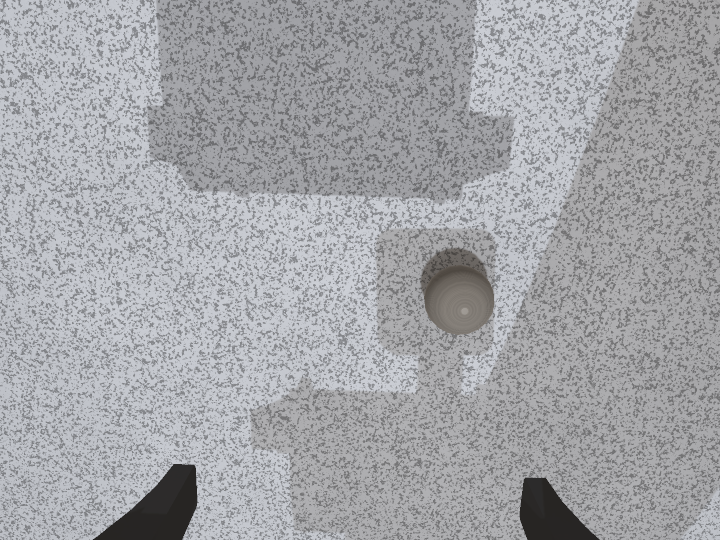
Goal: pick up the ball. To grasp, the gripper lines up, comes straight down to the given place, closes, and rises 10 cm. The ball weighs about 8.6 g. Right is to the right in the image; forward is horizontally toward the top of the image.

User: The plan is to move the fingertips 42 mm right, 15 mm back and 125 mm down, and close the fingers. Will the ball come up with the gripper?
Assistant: No.

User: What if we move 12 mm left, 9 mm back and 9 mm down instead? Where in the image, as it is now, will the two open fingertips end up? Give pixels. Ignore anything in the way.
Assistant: (158, 492) and (452, 503)

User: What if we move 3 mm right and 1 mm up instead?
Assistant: (209, 486) and (536, 499)
